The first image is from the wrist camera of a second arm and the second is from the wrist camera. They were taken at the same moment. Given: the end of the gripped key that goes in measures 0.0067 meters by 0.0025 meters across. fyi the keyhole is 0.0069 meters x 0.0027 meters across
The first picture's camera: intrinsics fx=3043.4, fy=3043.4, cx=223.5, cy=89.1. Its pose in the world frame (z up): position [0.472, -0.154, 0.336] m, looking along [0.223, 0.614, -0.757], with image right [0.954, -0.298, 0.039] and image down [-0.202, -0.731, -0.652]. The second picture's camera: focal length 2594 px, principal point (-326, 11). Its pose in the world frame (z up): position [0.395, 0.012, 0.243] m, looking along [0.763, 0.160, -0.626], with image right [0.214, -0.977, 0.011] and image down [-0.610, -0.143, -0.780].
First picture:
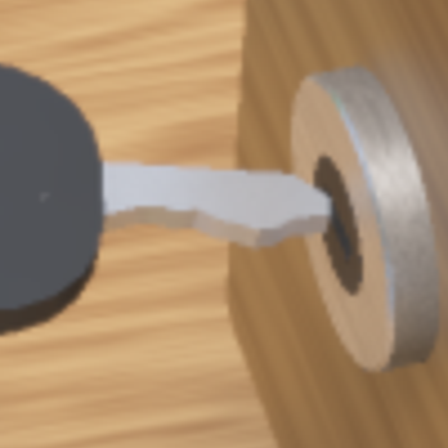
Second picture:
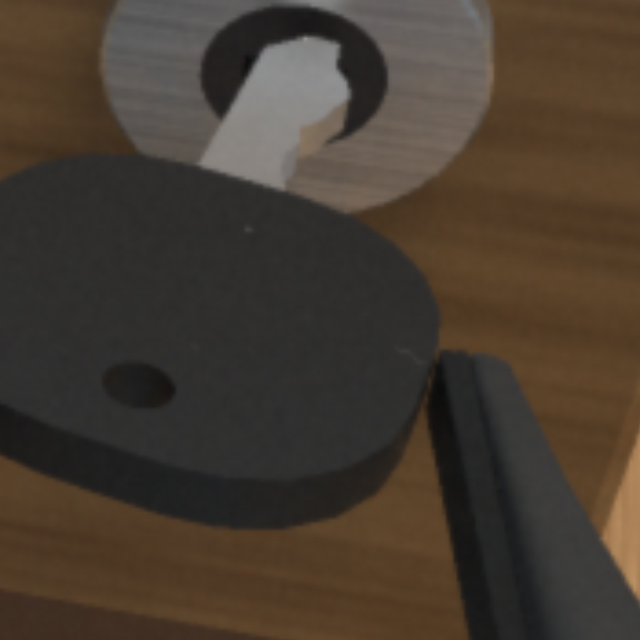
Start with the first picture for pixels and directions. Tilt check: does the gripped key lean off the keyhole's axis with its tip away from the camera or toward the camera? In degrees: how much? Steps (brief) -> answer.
If it were straight, the gripped key would be seen about 76° from end-on
It's seen about 79° from end-on
Its back end leans 79 - 76 = 3° away from the camera, so its tip points toward the camera
So: 3 degrees toward
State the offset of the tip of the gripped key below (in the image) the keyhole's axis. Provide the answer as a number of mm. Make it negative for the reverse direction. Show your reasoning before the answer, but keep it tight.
Tip at (326, 215), keyhole at (338, 224)
Gap along the axis ≈ 1.8 mm
Pushed straight in, it lands at (346, 210)
Its miss has a component of 12.0 px up in the image
Scale that way ≈ 11.55 px/mm
Offset = 12.0 / 11.55 = 1.0 mm
So: -1.0
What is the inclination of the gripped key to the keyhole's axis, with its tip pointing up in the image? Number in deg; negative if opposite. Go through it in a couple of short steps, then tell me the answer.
Tip at (326, 215)
20 mm back along its center line: (96, 201)
If it were straight, that would be at (102, 265)
The difference has a component of 64.2 px up in the image
At about 11.81 px/mm, that's 64.2 / 11.81 = 5.4 mm
Its back end leans asin(5.4 / 20) = 16° that way, so its tip points down in the image
So: -16
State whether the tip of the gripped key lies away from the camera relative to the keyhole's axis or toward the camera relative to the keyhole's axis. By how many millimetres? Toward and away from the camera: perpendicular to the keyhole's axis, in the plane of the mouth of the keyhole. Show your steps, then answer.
The first picture: tip at (326, 215), keyhole at (338, 224)
The second picture: tip at (322, 55), keyhole at (293, 77)
Let g be the gap along the axis, d the offset away from the first picture's camera, and s the offset downward in the first picture
s ≈ -1.0 mm
In the first picture it looks 0.8 mm out along the axis: 0.97 g + 0.25 d = 0.8
In the second picture it looks 1.8 mm across the axis (right is positive): -0.68 d + 0.73 s = 1.8
Solving: g = 1.8 mm, d = -3.7 mm
So: 3.7 mm toward
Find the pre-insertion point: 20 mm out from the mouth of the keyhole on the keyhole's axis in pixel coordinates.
(118, 274)
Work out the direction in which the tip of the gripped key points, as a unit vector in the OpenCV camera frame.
[0.98, 0.07, 0.16]
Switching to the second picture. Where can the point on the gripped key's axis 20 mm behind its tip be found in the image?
(242, 206)
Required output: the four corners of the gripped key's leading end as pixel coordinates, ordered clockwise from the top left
(310, 36), (339, 44), (333, 75), (304, 67)
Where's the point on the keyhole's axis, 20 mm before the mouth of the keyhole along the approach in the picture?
(283, 277)
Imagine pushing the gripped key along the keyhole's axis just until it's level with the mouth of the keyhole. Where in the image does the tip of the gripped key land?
(322, 39)
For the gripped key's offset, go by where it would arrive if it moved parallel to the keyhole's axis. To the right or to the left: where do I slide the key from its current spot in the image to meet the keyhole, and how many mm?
To the left, 1.9 mm
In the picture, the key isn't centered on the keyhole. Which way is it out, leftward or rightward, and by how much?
Rightward, 1.9 mm
